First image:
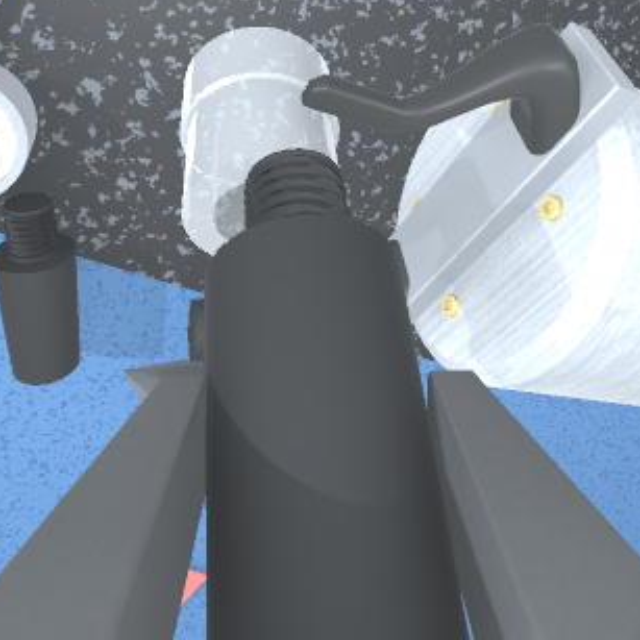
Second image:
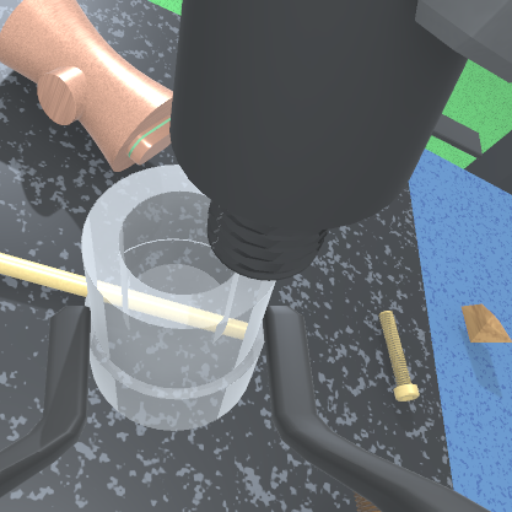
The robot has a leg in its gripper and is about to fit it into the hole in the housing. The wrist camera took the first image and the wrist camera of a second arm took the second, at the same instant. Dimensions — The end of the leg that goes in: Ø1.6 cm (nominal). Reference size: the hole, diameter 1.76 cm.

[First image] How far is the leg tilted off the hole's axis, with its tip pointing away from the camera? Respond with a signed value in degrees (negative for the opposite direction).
0
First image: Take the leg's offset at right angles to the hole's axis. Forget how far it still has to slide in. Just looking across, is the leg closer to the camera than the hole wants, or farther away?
closer
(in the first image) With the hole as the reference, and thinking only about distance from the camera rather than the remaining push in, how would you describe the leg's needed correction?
Further from the camera
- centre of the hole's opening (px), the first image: [264, 216]
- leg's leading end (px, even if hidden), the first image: [294, 182]
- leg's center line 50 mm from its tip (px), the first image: [327, 534]
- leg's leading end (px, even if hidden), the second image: [263, 234]
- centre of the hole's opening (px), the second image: [182, 240]
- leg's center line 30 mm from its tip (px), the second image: [317, 40]
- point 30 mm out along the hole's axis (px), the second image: [199, 53]
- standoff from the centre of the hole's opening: 1.8 mm
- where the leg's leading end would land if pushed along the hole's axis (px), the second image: [260, 242]
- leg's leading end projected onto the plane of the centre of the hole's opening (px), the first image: [293, 174]
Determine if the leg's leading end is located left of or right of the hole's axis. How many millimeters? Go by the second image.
right, 10.7 mm
